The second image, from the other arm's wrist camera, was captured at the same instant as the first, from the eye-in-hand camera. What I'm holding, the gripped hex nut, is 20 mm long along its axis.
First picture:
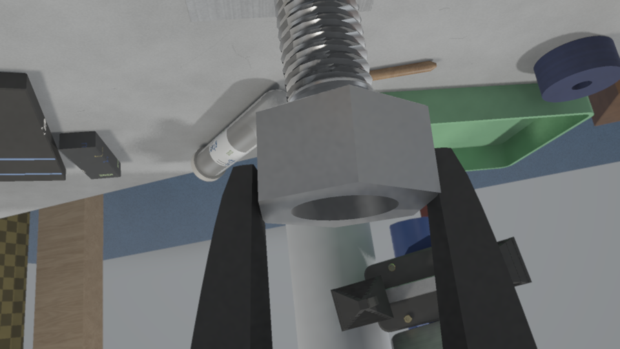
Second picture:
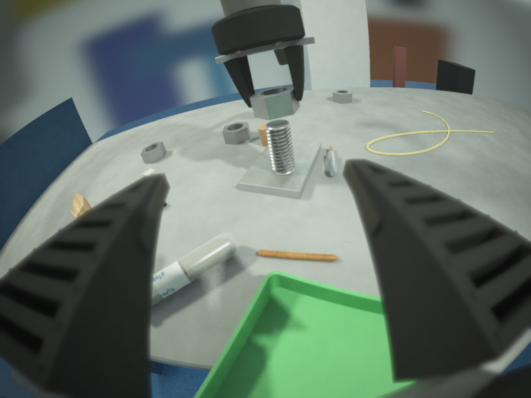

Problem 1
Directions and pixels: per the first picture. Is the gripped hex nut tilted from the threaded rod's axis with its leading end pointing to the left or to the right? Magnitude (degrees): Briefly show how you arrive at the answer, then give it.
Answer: Leading end at [337, 127]
20 mm back along its center line: [344, 207]
If it were straight, that would be at [349, 207]
The difference has a component of 5.7 px to the left
At about 4.32 px/mm, that's 5.7 / 4.32 = 1.3 mm
Its tail end leans asin(1.3 / 20) = 4° that way, so its leading end points to the right
Final answer: 4 deg right

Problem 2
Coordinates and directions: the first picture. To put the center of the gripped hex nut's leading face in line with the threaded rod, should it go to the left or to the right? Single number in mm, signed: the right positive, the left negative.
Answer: -0.6

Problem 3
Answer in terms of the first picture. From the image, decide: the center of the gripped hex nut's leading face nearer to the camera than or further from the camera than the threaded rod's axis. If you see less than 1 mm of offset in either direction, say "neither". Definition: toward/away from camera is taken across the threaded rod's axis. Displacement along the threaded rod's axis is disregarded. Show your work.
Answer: The first picture: leading end at [337, 127], threaded rod at [331, 104]
The second picture: leading end at [277, 111], threaded rod at [277, 123]
Let g be the gap along the axis, d the offset away from the first picture's camera, and s the offset to the right in the first picture
s ≈ 0.6 mm
In the first picture it looks 5.9 mm out along the axis: 0.91 g + 0.43 d = 5.9
In the second picture it looks 11.3 mm out along the axis: 0.93 g - 0.36 d - 0.08 s = 11.3
Solving: g = 9.6 mm, d = -6.7 mm
Final answer: Nearer
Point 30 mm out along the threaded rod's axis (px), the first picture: [348, 214]
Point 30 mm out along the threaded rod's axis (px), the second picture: [272, 93]
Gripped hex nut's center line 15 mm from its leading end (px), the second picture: [274, 96]
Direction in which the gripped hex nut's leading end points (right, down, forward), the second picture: [0.22, 0.75, 0.62]
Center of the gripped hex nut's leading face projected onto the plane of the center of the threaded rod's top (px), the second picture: [279, 121]
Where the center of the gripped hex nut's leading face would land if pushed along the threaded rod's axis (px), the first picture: [331, 92]

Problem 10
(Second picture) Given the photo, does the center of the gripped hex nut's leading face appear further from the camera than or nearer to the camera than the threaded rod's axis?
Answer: Further

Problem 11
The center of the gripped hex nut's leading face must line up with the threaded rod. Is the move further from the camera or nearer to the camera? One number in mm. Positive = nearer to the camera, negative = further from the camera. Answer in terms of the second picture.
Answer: 6.3
